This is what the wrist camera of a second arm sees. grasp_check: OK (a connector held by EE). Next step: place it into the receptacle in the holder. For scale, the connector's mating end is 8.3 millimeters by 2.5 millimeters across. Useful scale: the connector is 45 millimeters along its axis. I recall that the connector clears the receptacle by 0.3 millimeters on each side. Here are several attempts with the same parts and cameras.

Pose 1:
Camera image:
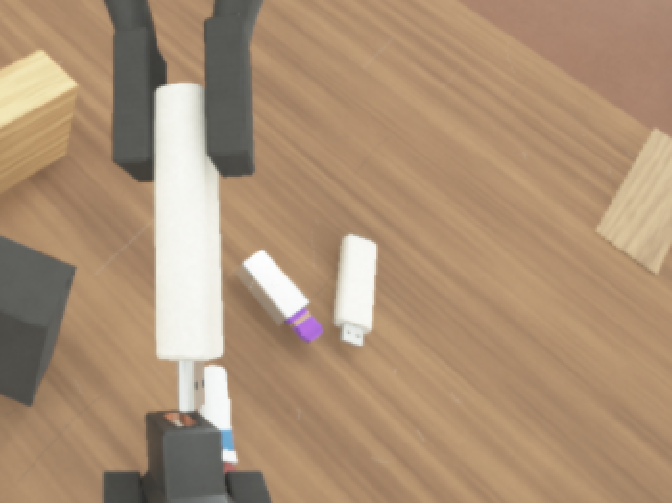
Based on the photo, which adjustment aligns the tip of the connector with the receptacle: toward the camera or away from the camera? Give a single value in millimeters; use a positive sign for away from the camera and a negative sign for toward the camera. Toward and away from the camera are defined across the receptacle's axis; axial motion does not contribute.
-2.3
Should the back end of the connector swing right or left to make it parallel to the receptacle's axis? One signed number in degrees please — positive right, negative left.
-3
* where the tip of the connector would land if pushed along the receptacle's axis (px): [191, 415]

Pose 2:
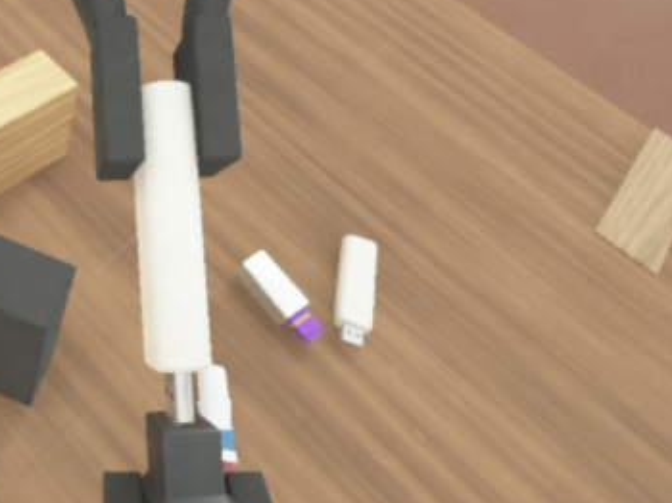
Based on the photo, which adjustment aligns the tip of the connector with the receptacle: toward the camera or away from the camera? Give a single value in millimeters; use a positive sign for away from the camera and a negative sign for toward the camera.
0.0
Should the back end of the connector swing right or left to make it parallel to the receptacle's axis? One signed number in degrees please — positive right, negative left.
0
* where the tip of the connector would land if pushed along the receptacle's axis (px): [180, 419]

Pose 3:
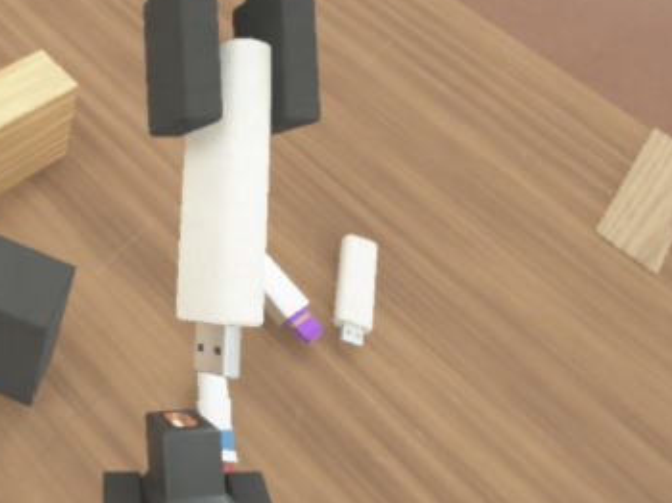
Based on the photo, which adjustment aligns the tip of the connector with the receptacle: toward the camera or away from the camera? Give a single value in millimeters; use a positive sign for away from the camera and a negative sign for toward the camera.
+0.2
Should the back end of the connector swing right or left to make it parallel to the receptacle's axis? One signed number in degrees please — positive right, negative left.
-7
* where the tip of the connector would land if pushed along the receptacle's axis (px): [218, 418]

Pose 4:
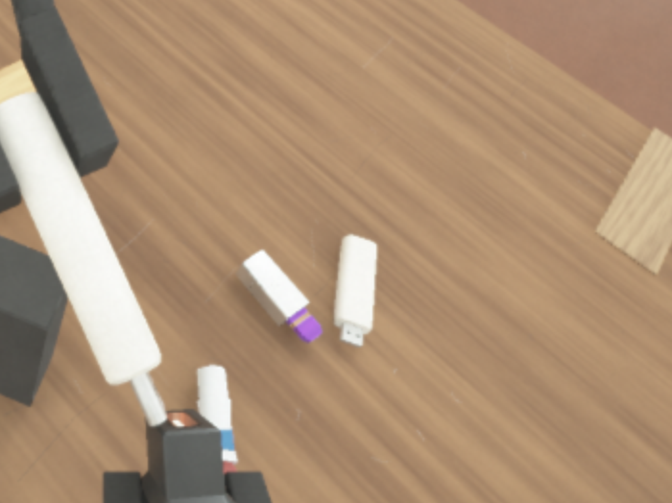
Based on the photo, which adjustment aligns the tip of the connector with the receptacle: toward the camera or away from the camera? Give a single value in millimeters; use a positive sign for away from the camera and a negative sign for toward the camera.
+3.0
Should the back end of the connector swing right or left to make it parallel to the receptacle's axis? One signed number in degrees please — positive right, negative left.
+22
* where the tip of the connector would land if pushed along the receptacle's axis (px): [158, 424]

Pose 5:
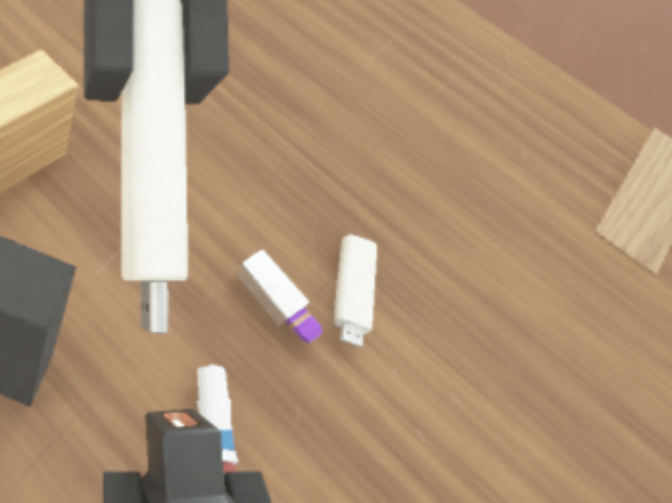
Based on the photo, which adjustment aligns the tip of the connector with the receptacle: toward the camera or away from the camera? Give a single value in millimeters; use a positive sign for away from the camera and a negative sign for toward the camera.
+1.2
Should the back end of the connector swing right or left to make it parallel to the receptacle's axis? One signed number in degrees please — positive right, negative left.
-3
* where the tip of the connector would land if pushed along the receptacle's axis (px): [159, 421]

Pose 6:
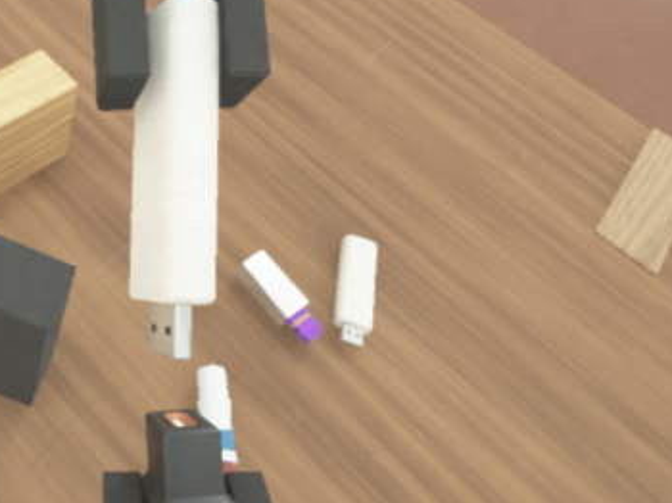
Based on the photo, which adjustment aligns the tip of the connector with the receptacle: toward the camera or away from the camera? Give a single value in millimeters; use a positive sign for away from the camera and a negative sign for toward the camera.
+6.0
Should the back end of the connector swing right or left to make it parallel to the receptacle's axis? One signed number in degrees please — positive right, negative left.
-5
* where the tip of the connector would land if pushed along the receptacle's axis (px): [173, 429]

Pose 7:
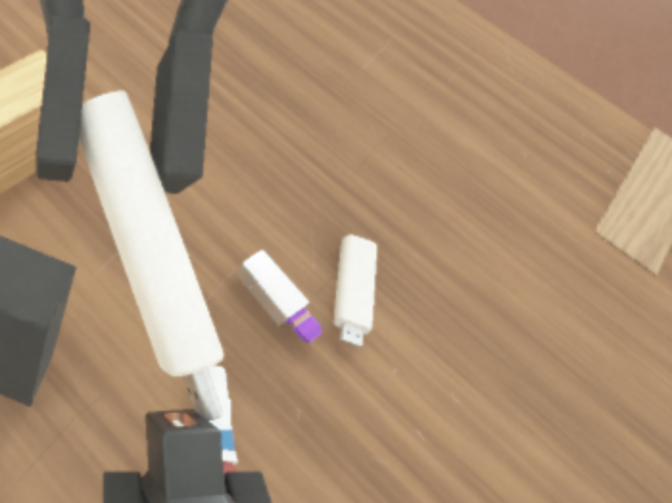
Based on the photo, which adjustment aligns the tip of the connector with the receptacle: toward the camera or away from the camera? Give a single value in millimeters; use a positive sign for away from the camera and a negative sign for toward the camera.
-1.0
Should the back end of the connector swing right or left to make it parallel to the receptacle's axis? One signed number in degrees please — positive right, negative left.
+16
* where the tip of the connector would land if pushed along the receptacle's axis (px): [209, 417]

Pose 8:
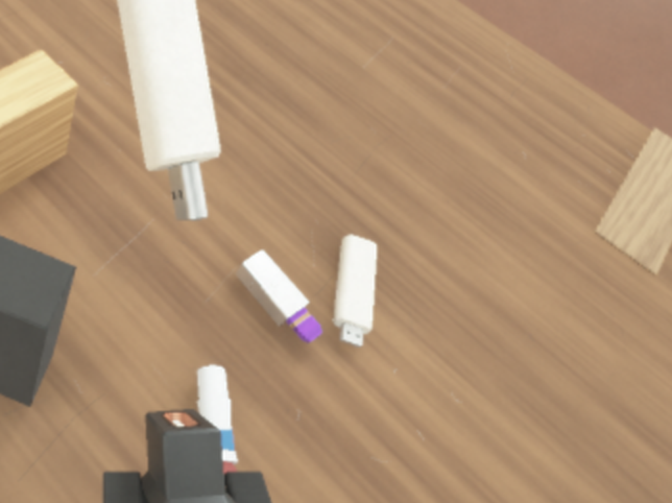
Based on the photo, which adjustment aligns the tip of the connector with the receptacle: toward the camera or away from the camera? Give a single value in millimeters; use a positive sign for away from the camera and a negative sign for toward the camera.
+10.7
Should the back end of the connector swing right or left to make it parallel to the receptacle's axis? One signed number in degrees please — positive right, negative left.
+6
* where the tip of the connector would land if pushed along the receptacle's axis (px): [206, 438]
